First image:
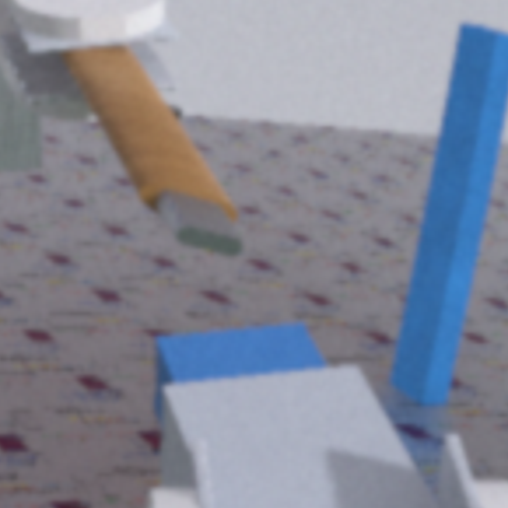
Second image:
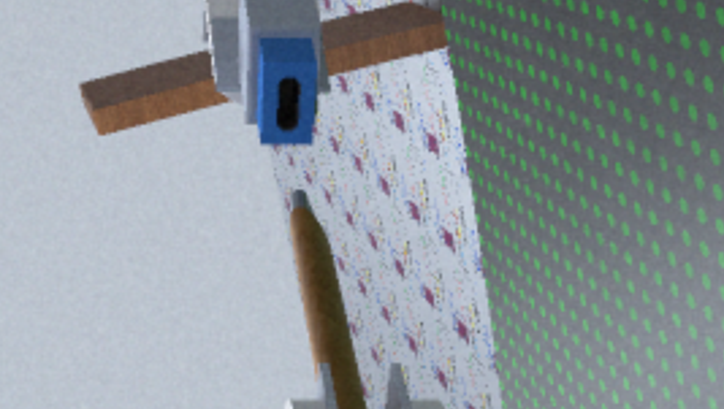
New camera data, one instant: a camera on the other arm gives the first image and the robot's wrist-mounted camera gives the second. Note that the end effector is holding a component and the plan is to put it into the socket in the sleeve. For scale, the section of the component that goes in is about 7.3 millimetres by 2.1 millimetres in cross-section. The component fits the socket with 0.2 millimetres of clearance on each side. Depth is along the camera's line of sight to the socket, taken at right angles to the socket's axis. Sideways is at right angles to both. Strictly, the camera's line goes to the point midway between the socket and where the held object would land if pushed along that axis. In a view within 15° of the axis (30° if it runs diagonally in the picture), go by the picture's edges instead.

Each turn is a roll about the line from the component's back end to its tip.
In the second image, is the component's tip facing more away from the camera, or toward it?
Away
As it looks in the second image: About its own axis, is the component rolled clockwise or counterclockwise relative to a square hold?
Counterclockwise
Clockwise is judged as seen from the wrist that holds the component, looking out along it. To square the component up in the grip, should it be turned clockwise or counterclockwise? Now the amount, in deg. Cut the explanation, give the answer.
22° clockwise
